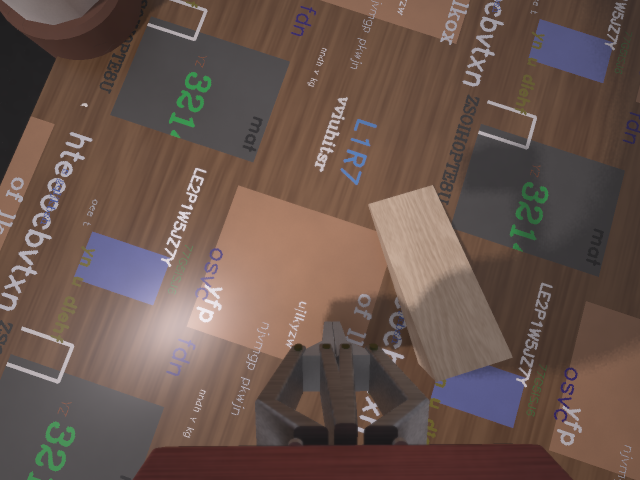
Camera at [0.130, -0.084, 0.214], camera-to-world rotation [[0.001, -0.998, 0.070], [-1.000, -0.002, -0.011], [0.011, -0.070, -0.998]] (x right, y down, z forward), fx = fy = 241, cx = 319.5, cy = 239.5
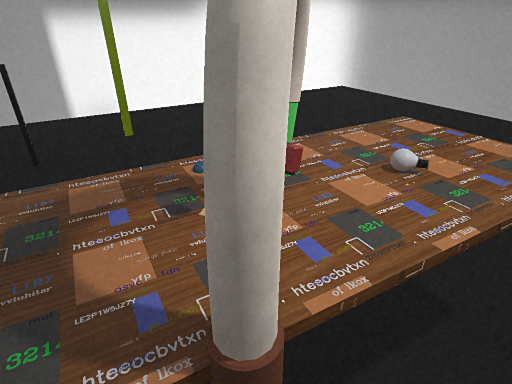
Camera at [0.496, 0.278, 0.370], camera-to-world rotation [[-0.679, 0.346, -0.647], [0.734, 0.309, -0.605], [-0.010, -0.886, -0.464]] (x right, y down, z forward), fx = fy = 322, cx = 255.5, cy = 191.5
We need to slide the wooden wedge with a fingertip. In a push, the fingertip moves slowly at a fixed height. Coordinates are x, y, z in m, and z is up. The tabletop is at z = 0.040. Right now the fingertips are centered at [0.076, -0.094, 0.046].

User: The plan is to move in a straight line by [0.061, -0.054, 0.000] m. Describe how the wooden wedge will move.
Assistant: It slides, and turns clockwise by about 25° (seen from above).

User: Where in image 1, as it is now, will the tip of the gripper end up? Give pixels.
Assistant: [407, 246]
